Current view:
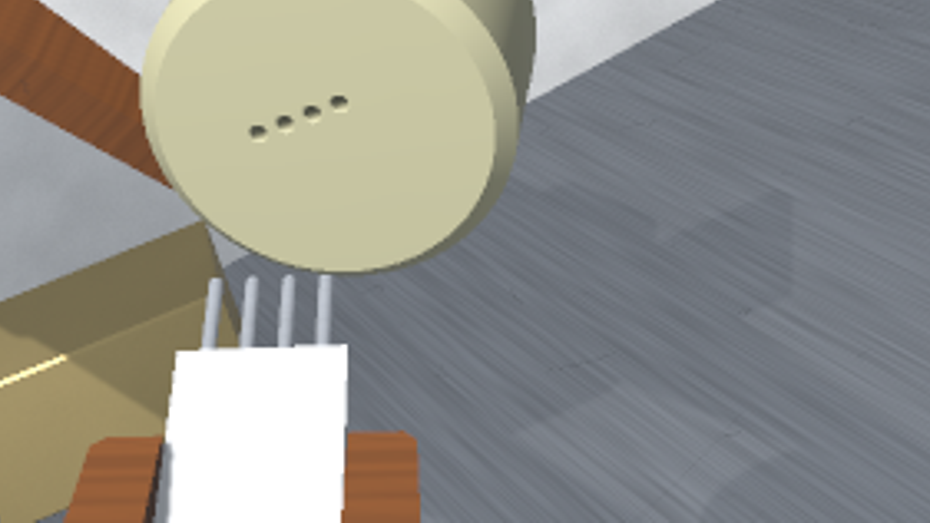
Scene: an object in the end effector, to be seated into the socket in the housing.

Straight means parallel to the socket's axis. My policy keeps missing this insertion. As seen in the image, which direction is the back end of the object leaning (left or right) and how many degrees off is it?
Right, 11.1 degrees
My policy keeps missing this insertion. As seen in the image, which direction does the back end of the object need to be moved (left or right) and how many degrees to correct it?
Left, 11.1 degrees
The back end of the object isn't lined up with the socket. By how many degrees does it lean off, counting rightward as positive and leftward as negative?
+11.1°
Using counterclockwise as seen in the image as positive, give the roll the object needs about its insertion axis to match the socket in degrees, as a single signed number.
26.2
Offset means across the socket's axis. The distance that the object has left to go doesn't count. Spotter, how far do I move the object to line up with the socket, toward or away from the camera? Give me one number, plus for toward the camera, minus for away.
-3.6 mm
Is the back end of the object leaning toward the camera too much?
No
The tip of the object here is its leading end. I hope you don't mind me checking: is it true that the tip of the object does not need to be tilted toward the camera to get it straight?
Yes
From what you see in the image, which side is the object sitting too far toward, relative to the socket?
The right
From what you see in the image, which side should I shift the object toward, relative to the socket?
The left
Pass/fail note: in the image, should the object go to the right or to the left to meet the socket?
To the left
